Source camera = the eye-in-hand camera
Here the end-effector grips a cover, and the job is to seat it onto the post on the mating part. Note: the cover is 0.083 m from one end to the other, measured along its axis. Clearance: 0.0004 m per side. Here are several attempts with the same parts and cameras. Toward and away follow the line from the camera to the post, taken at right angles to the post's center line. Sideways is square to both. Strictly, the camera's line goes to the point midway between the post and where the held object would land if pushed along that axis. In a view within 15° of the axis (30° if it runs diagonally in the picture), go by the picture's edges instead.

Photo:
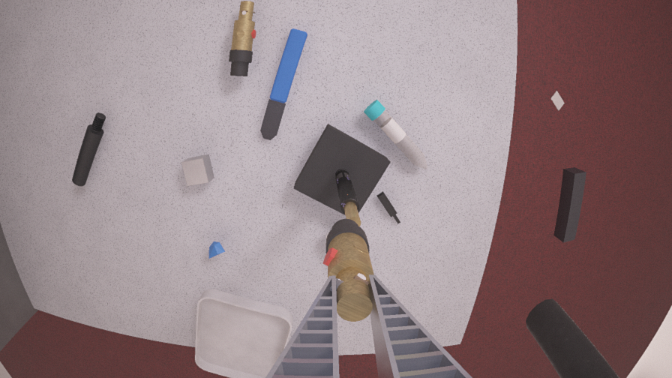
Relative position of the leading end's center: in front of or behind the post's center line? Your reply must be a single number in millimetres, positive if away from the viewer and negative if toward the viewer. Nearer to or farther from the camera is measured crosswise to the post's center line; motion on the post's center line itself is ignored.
-2.3
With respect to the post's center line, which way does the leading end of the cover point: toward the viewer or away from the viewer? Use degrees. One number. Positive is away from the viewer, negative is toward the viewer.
+4
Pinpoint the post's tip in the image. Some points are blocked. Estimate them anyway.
(354, 223)

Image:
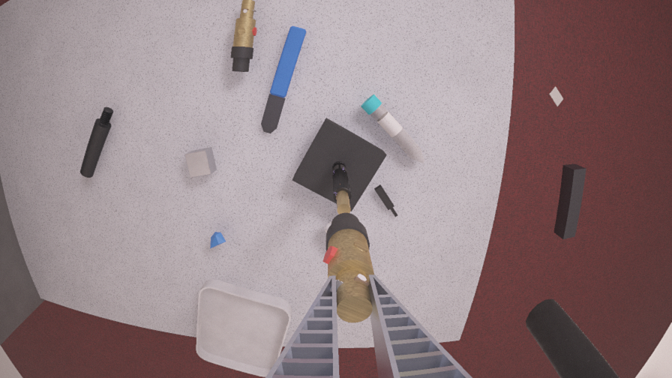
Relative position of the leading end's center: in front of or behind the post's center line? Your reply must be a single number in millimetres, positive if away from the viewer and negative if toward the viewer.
+0.3
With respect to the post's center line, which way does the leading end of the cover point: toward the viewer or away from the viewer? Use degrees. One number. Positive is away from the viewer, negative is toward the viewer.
0
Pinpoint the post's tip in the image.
(343, 210)

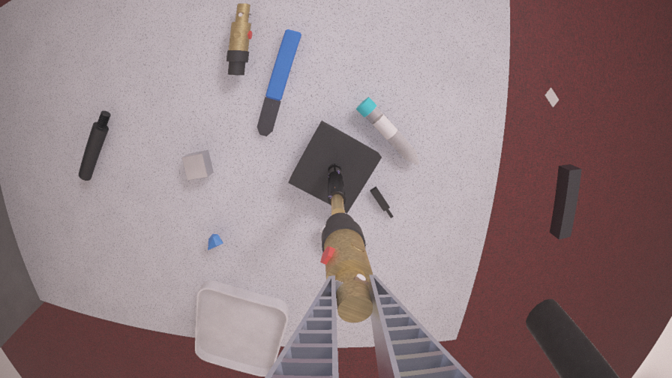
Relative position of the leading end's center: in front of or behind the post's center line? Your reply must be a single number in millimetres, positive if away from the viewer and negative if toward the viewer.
-4.0
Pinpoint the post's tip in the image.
(338, 214)

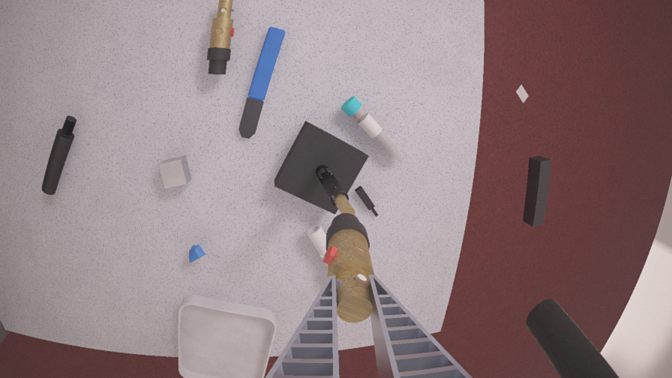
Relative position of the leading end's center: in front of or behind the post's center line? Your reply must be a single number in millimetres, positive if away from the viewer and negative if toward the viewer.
-4.4
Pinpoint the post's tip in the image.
(348, 213)

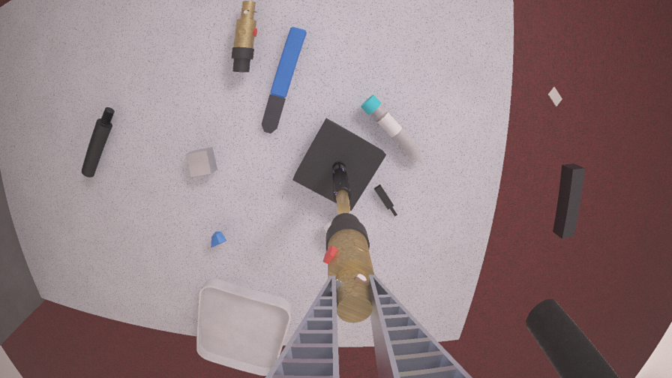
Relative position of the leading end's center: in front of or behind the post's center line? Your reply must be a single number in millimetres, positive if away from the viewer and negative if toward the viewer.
0.0
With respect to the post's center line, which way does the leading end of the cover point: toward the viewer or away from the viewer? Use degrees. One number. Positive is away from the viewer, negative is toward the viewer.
0
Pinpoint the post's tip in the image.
(343, 209)

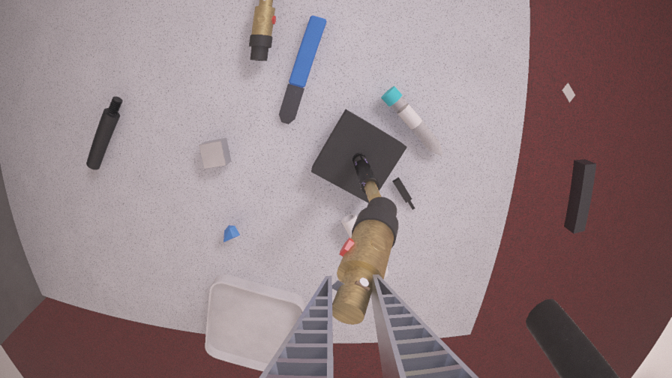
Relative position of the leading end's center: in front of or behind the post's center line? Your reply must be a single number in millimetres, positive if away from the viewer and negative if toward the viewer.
-4.4
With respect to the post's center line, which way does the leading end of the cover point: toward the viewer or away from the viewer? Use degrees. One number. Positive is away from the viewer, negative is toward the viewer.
-3
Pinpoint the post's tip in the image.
(375, 200)

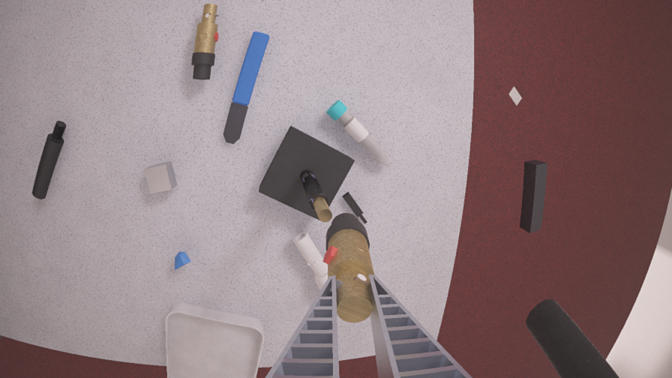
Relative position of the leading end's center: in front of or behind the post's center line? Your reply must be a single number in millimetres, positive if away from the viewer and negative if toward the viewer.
+6.1
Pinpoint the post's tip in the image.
(325, 215)

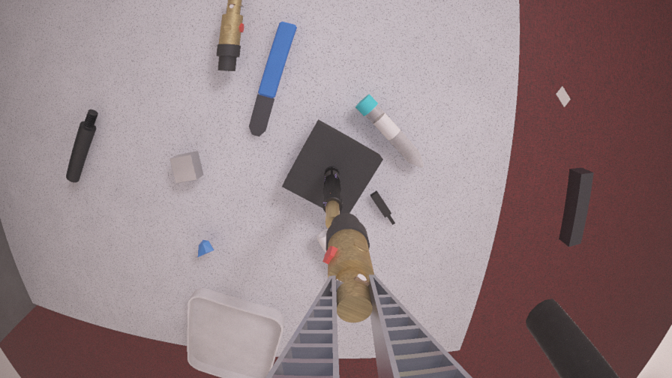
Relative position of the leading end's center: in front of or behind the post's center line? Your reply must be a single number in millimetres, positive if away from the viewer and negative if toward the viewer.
+1.4
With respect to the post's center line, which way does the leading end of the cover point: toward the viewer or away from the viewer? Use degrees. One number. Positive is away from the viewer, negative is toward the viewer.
0
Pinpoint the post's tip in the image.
(332, 223)
